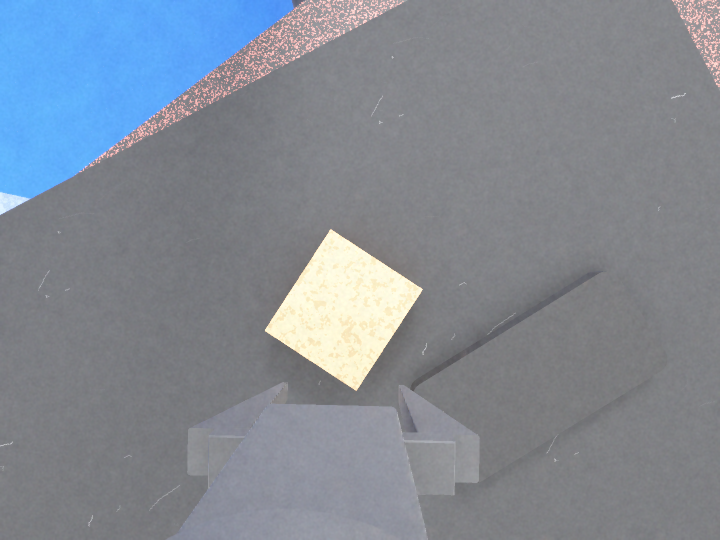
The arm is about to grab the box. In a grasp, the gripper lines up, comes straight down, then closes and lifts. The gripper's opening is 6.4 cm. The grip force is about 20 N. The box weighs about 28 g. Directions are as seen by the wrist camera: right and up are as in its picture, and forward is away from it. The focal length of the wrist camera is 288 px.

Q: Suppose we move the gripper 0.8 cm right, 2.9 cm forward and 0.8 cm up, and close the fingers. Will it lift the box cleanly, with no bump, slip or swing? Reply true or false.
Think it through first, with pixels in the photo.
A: Open fingertips: (310, 360) and (404, 363)
Their height above the table: 0.9 cm
Way in: a finger hits the box at (307, 358).
Answer: false
